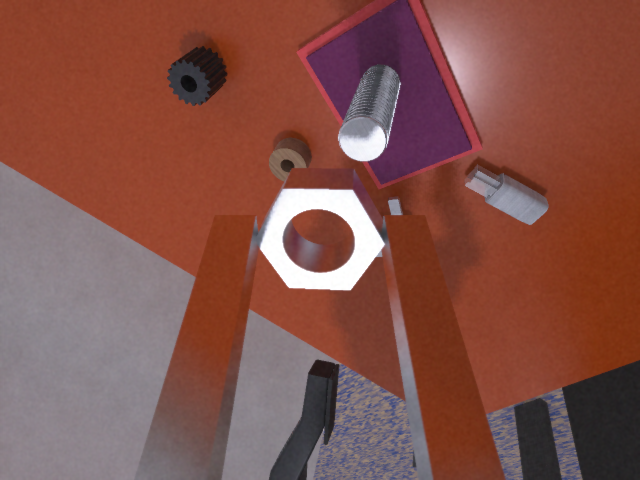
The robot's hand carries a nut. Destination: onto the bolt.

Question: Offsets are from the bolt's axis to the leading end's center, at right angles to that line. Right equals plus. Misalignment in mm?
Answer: -4.5 mm

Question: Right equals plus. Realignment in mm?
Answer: 4.5 mm

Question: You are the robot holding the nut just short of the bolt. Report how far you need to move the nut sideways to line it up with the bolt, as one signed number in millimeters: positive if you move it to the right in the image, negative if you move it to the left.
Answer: +4.5 mm

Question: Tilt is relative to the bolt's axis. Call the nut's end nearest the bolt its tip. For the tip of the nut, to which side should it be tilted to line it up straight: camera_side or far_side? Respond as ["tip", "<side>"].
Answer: ["tip", "camera_side"]

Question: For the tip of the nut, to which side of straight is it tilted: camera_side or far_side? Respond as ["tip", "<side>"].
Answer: ["tip", "far_side"]

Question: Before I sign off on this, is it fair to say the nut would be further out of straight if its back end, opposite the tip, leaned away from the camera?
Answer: No

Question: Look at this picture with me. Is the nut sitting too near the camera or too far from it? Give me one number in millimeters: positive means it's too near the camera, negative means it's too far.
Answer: -4.0 mm

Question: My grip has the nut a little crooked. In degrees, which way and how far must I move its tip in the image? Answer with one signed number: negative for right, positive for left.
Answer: -4.5°

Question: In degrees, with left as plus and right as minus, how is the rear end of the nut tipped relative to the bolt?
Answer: -4.5°
